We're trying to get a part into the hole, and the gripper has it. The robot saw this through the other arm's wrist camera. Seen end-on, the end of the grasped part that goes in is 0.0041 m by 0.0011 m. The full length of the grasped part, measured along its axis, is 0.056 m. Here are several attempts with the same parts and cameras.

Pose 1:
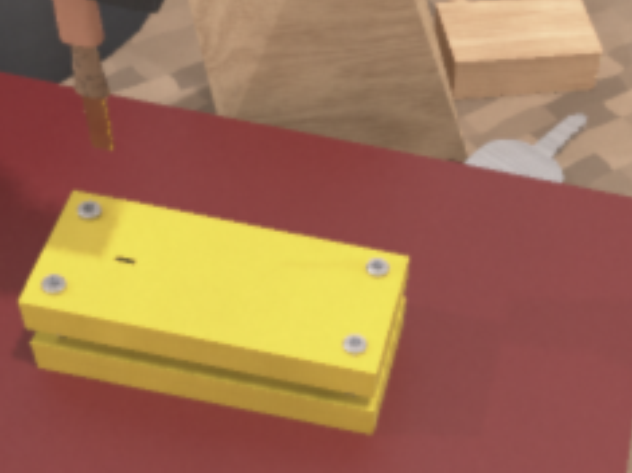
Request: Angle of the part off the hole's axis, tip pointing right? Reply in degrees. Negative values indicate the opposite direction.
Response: 0.0
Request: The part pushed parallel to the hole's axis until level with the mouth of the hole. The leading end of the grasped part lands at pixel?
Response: x=125, y=260

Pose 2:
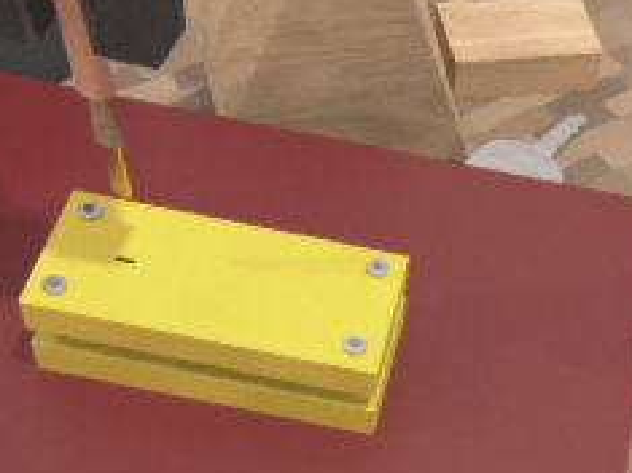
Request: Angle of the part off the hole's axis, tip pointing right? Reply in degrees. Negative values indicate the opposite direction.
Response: 3.2
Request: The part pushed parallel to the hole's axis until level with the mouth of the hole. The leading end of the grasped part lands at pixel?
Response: x=135, y=261

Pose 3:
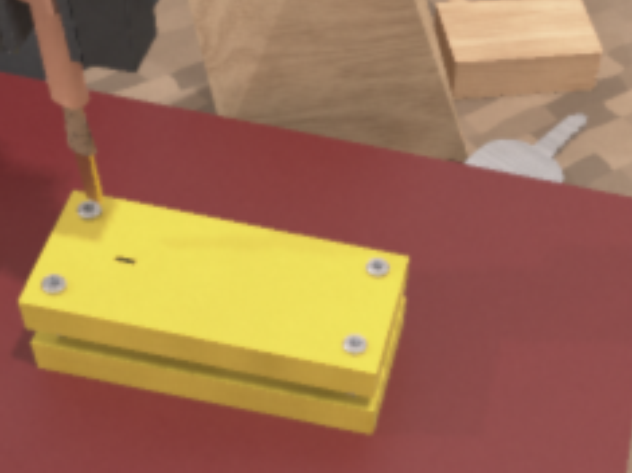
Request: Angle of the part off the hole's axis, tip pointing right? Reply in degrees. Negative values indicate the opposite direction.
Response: 1.3
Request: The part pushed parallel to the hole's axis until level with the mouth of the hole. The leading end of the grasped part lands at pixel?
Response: x=103, y=242
